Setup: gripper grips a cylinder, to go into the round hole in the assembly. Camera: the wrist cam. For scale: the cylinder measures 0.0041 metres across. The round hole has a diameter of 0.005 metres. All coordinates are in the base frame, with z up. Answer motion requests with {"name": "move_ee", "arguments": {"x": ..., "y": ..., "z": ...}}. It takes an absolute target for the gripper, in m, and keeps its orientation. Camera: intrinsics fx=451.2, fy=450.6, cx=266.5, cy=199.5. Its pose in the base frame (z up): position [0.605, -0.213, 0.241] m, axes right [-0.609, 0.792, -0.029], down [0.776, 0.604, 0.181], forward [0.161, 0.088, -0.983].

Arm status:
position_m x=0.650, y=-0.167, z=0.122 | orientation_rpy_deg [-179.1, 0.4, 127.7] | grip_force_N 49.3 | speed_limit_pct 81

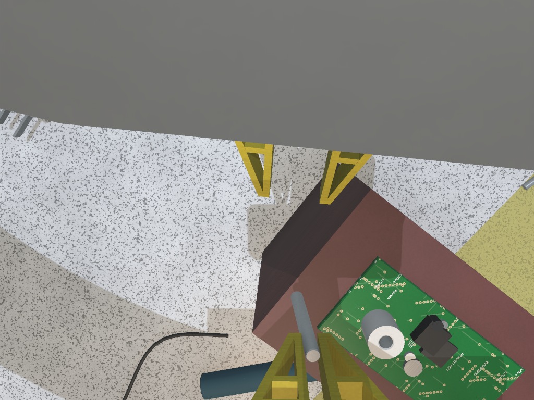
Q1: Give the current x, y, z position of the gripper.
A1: x=0.650, y=-0.167, z=0.122
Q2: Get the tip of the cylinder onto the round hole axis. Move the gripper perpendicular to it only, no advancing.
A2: {"name": "move_ee", "arguments": {"x": 0.647, "y": -0.128, "z": 0.122}}
